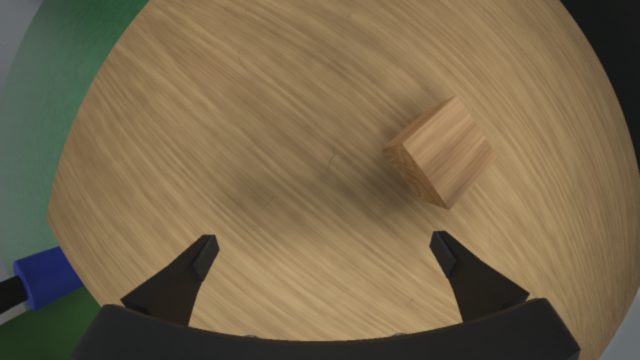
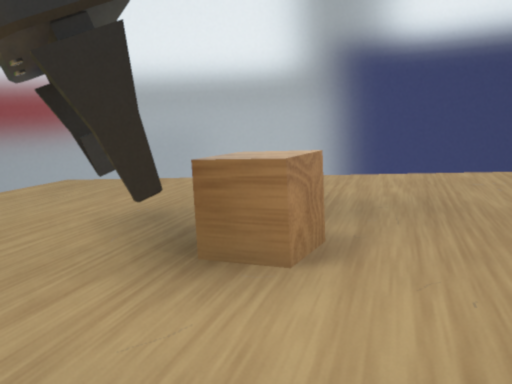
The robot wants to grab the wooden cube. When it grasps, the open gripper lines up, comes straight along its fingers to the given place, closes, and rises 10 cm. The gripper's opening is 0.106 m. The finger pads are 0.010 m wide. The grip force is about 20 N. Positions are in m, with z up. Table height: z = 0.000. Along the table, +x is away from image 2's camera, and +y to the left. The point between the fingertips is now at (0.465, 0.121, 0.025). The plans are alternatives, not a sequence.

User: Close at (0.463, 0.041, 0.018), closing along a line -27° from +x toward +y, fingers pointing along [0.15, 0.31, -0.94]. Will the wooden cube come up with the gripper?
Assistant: No

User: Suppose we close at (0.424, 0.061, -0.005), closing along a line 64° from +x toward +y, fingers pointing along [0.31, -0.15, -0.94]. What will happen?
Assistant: A finger hits the table on the way in.

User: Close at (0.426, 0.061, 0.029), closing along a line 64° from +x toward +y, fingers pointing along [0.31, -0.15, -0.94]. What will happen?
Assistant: It's held firmly, and lifts cleanly.

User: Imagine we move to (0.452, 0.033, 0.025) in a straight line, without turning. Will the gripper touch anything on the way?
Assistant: Yes.

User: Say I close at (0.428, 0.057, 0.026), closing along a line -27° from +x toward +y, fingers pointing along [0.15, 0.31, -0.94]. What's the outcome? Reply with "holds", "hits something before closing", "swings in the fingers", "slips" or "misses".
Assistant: holds

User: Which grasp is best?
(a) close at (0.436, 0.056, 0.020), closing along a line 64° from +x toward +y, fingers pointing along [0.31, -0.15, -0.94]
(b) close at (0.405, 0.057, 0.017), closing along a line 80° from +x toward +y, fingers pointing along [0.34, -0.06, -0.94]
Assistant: (a)

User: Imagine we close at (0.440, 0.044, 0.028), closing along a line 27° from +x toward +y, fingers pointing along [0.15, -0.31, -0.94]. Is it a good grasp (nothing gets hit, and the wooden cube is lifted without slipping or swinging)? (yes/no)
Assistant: no

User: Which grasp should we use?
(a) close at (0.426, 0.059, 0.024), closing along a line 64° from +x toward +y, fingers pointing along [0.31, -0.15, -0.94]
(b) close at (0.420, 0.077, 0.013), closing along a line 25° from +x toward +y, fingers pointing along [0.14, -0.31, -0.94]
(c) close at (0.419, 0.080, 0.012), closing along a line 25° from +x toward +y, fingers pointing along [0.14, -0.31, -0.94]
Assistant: (a)

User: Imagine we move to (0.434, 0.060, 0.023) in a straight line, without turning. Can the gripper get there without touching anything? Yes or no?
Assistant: Yes
